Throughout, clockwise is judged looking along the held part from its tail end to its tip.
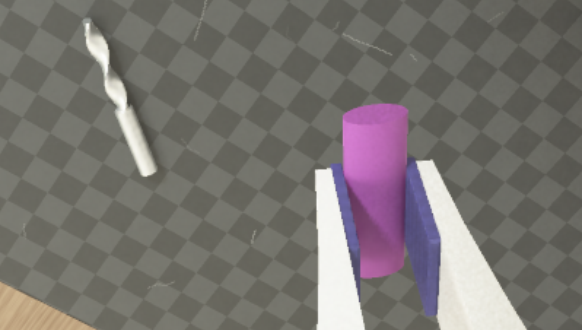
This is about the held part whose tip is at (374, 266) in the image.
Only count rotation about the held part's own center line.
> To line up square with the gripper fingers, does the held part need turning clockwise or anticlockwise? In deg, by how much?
7° clockwise

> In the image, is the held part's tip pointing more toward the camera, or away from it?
away
